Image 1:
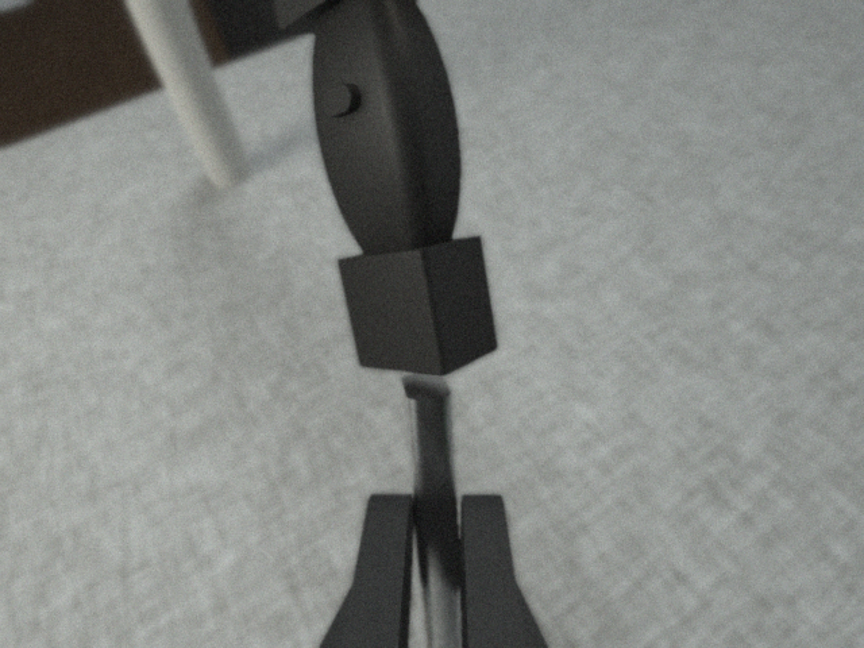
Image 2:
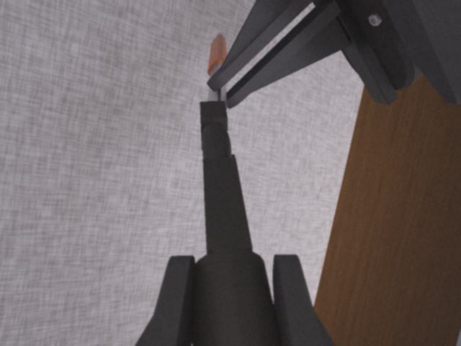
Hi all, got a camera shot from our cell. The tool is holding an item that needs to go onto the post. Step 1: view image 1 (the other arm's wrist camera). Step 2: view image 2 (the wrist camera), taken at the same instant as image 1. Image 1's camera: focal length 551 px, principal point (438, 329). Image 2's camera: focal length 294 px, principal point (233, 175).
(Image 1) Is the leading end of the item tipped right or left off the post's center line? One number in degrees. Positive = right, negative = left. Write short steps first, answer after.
Leading end at (427, 358)
30 mm back along its center line: (374, 71)
If it were straight, that would be at (409, 66)
The difference has a component of 36.0 px left
At about 10.11 px/mm, that's 36.0 / 10.11 = 3.6 mm
Its back end leans asin(3.6 / 30) = 7° that way, so its leading end points right
Answer: +7

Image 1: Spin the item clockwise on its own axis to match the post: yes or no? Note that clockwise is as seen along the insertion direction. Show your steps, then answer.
Across its leading end, its midline runs from (397, 372) to (454, 346)
Matched to the post, that would run from (386, 367) to (468, 350)
So it's rolled about 39° counterclockwise
Answer: yes

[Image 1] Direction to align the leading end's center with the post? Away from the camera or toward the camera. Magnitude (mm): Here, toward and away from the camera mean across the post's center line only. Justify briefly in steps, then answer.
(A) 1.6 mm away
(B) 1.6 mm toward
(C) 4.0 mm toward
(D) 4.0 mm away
Image 1: leading end at (427, 358), post at (425, 384)
Image 2: leading end at (212, 117), post at (216, 112)
Let g be the gap along the axis, d the offset away from image 1's camera, and s the offset to the right in image 1
s ≈ 0.5 mm
In image 1 it looks 2.8 mm out along the axis: 0.95 g + 0.31 d = 2.8
In image 2 it looks -1.5 mm across the axis (right is positive): -0.7 d - 0.72 s = -1.5
Solving: g = 2.4 mm, d = 1.6 mm
Answer: B

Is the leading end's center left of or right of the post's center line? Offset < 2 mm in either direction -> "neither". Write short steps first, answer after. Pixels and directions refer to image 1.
Leading end at (427, 358), post at (425, 384)
Gap along the axis ≈ 2.4 mm
Pushed straight on, it lands at (428, 379)
Its miss has a component of 4.1 px right
Scale that way ≈ 9.08 px/mm
Offset = 4.1 / 9.08 = 0.5 mm
Answer: neither

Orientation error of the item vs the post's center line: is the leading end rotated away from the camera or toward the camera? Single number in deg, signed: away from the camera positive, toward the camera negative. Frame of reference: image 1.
-1

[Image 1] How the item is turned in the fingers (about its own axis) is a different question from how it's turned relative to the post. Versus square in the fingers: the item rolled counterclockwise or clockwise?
clockwise
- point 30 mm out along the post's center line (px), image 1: (406, 89)
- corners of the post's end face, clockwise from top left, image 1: (399, 375), (439, 371), (454, 396), (408, 401)
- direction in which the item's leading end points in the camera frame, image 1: [0.17, 0.96, 0.21]
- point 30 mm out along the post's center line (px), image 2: (215, 152)
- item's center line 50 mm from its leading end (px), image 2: (223, 217)
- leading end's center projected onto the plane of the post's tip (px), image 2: (212, 114)
